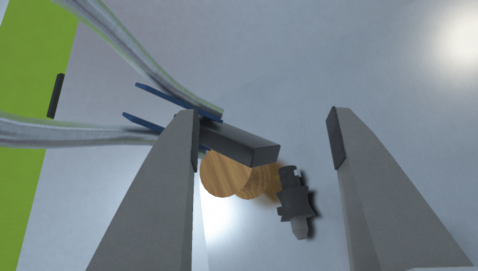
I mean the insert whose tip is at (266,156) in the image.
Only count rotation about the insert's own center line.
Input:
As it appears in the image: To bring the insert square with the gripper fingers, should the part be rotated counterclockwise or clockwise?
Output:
clockwise
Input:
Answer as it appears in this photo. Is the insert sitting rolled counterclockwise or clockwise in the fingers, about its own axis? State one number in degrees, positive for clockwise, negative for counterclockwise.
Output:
-17
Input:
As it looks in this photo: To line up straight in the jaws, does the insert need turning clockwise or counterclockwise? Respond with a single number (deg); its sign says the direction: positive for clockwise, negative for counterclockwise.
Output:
17
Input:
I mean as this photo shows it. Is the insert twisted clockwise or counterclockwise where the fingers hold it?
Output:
counterclockwise
